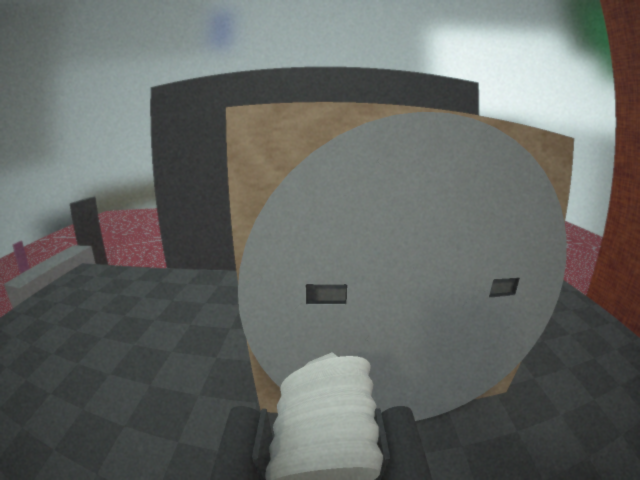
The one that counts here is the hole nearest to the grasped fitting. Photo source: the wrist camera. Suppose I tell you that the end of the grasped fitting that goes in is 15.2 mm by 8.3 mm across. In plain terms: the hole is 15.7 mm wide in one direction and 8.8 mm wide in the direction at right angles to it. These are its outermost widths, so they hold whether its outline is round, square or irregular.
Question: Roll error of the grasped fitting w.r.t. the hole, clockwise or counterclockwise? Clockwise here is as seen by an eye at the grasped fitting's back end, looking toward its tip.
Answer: Counterclockwise
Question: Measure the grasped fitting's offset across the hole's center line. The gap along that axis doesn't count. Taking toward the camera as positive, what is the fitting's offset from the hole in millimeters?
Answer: -13.7 mm
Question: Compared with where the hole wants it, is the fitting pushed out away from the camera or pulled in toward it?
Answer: Pushed out
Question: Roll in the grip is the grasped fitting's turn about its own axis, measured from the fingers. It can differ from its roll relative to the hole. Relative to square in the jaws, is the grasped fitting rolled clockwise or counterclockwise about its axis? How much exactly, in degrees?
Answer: Counterclockwise, 31°
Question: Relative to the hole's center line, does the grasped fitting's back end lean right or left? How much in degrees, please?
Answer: Left, 1°
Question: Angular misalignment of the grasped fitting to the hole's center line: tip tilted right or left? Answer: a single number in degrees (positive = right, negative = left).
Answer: 1
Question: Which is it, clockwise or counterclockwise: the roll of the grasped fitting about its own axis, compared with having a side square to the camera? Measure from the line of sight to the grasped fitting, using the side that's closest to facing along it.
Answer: Counterclockwise
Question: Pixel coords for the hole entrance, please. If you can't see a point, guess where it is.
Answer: [326, 294]
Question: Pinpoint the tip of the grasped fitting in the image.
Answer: [324, 361]
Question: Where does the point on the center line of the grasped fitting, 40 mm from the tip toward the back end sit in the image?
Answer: [320, 465]
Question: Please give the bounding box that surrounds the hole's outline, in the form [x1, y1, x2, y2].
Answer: [306, 284, 346, 304]
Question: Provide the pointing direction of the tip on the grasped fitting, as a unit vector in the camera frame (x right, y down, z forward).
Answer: [0.03, -0.33, 0.94]
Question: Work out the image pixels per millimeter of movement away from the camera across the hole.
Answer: 2.2
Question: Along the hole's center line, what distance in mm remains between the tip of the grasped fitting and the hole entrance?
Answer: 24.1 mm
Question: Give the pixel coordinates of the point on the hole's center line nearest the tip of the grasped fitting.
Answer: [327, 330]
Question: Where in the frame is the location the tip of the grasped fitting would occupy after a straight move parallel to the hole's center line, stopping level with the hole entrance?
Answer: [324, 323]
